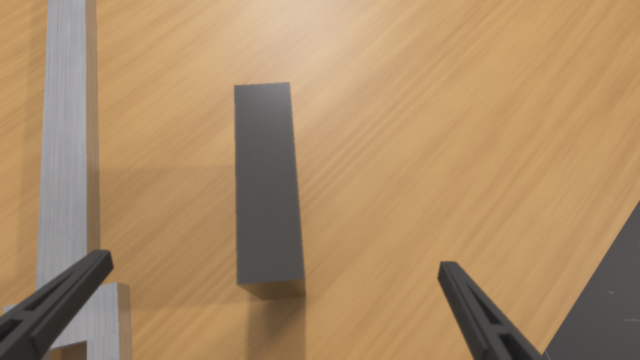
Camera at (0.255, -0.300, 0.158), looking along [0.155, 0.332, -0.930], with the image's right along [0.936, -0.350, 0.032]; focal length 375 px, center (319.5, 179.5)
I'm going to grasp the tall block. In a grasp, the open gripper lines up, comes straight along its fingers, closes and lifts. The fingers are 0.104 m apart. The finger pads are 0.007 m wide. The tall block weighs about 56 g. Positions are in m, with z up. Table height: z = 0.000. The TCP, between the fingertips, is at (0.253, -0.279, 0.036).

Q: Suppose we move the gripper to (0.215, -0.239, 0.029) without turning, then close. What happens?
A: A finger hits the tall block on the way in.

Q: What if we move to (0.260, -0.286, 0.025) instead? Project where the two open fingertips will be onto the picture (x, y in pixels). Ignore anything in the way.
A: (153, 278) and (457, 288)

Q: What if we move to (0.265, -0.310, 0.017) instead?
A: (191, 343) and (494, 352)
